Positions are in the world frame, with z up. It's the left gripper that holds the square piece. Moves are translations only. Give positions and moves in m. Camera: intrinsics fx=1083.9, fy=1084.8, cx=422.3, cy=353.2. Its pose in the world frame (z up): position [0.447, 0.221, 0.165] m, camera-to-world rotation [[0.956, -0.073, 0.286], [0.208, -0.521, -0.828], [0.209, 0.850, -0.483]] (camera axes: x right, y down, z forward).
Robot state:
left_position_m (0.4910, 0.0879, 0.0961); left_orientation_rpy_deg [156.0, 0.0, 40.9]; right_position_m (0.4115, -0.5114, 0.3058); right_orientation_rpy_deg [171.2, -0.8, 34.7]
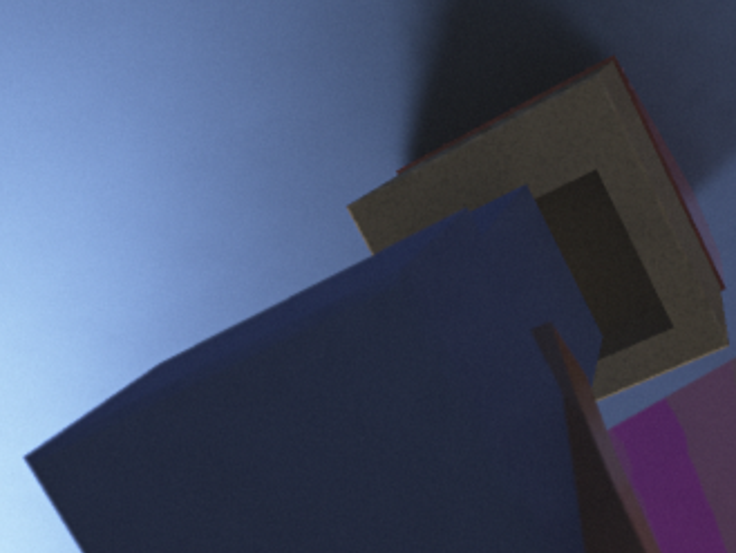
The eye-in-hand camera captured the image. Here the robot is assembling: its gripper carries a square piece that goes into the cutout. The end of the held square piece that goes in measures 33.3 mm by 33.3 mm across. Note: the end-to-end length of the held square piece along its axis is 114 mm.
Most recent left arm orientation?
[156.0, 0.0, 40.9]
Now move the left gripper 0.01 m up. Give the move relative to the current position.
(0.0000, 0.0000, 0.0100)
